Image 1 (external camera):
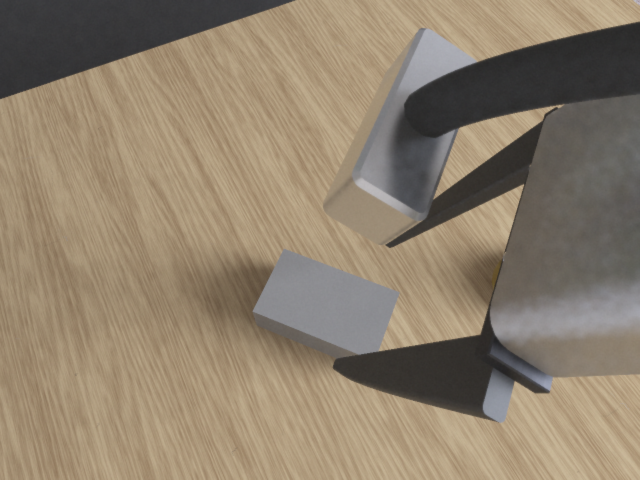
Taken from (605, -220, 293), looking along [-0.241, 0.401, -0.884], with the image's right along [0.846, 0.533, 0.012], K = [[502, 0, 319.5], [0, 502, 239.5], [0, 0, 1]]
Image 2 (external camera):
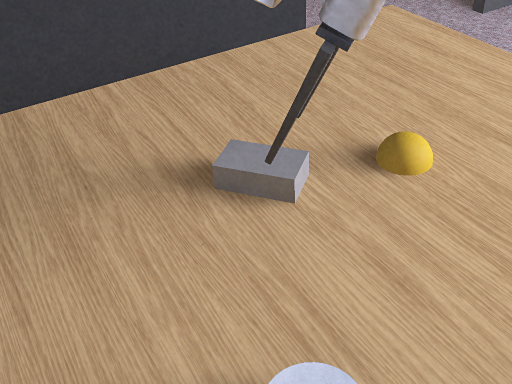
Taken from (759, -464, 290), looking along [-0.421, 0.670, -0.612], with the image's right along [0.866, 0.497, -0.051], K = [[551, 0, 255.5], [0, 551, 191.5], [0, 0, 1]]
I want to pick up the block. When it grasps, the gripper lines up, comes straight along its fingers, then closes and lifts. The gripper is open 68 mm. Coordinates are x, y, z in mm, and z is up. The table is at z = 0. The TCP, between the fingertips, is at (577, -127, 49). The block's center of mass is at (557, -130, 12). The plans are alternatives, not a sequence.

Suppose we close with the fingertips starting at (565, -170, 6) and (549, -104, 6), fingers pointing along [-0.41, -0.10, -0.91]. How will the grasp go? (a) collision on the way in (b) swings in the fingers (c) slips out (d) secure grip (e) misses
d

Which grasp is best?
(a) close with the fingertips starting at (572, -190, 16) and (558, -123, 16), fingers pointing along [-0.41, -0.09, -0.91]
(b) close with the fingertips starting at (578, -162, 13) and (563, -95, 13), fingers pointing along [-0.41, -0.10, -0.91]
(b)

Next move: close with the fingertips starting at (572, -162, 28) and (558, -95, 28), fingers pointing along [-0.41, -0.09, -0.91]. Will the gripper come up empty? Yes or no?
Yes

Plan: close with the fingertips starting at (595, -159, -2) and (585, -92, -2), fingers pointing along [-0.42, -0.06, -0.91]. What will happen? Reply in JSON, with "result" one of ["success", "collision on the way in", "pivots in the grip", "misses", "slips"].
{"result": "collision on the way in"}

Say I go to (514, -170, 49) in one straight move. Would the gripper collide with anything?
No.

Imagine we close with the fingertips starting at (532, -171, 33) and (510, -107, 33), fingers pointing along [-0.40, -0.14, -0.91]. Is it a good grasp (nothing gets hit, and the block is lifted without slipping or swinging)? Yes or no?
No

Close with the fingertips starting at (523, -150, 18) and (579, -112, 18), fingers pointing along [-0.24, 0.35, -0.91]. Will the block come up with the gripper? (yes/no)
no

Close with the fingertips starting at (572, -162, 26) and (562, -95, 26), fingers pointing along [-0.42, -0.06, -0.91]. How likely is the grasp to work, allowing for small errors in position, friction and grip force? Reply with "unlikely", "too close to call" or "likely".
too close to call
